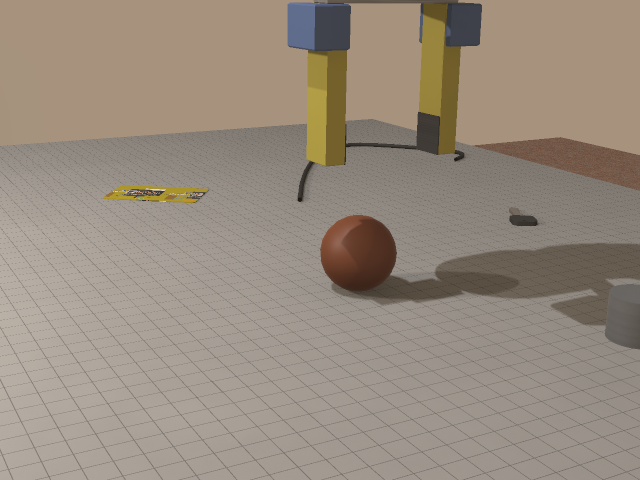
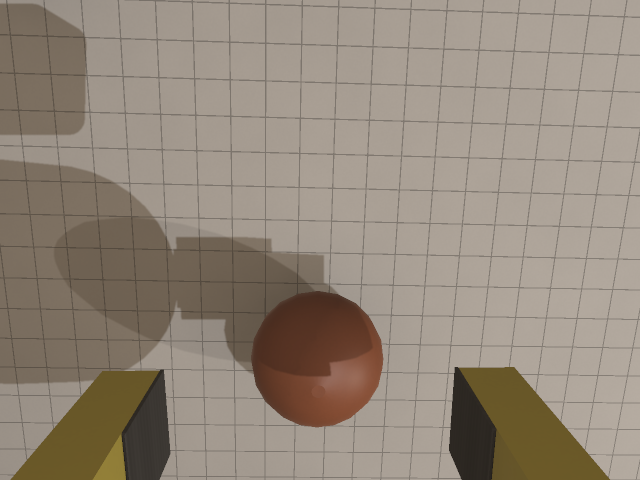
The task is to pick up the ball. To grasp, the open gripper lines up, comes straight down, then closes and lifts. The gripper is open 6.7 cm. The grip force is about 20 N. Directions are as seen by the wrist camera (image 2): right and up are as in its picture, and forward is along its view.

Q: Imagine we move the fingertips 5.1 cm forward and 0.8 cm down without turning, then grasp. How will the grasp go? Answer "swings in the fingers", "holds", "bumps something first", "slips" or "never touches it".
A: slips

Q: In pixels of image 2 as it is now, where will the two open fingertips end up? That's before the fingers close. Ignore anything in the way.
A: (216, 381) and (412, 379)
